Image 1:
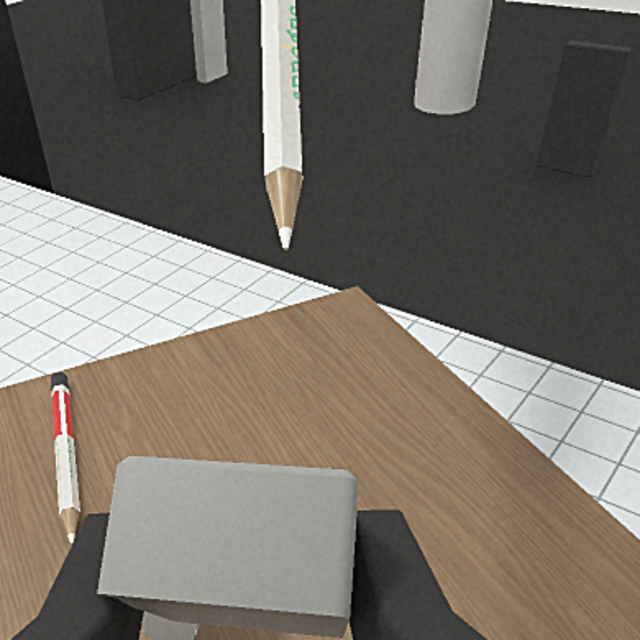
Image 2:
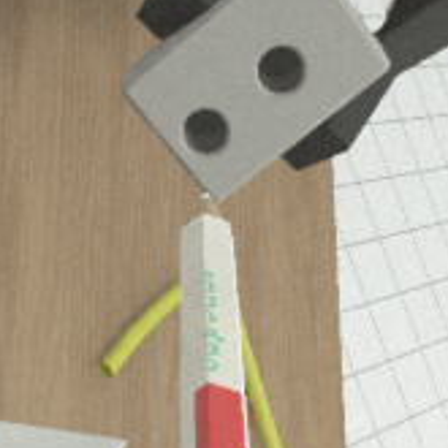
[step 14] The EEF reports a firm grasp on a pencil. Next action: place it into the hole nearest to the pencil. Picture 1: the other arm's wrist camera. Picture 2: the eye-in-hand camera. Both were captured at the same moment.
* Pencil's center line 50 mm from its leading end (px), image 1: [281, 83]

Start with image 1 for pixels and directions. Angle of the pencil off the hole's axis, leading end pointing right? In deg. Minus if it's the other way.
6

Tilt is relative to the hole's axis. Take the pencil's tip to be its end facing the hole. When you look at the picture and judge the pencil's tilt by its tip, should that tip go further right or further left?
The tip should go further left.
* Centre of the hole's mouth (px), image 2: [204, 132]
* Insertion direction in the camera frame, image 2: [0.01, -0.50, 0.87]
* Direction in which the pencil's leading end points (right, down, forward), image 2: [-0.03, -0.59, 0.80]
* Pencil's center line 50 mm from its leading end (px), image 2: [210, 323]
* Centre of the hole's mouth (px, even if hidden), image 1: [250, 522]

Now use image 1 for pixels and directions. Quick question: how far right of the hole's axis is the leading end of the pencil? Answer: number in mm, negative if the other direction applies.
1.5

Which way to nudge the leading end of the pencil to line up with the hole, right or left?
Left
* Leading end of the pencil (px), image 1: [285, 248]

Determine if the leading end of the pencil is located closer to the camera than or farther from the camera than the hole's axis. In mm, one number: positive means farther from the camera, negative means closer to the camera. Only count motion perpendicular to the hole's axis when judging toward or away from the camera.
-4.2
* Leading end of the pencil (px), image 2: [205, 195]
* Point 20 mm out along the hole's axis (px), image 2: [202, 154]
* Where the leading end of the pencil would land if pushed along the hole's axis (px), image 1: [258, 518]

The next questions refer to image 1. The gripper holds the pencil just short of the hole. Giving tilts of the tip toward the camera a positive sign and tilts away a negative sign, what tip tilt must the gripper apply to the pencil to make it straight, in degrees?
-3°
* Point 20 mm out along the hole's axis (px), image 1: [260, 435]
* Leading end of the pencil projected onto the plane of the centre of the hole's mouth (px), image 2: [212, 116]

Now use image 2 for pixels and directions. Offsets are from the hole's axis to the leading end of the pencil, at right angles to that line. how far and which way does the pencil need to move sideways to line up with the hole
1.8 mm left
